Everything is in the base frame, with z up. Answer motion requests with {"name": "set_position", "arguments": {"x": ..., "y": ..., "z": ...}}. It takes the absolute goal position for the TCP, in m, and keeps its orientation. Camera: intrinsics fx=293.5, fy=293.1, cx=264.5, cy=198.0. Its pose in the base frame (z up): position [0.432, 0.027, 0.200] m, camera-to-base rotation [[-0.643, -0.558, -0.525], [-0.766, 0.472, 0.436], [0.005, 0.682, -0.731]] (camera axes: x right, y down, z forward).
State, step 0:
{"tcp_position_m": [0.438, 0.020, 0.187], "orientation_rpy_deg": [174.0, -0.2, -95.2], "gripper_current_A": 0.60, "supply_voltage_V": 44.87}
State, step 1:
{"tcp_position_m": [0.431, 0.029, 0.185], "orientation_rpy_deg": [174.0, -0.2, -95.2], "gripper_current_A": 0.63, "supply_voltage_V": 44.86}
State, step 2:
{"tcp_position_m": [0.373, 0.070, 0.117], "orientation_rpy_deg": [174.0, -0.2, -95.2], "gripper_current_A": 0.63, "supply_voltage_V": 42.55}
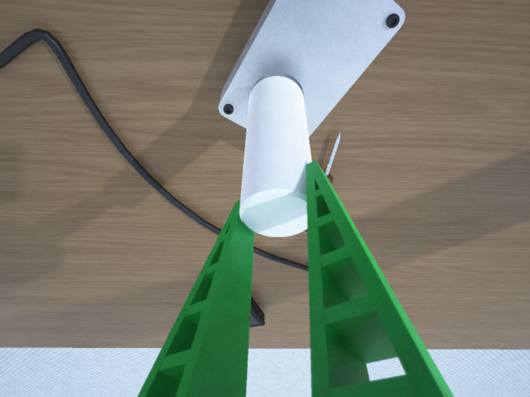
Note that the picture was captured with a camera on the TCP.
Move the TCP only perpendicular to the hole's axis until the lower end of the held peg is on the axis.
{"name": "set_position", "arguments": {"x": 0.369, "y": 0.072, "z": 0.117}}
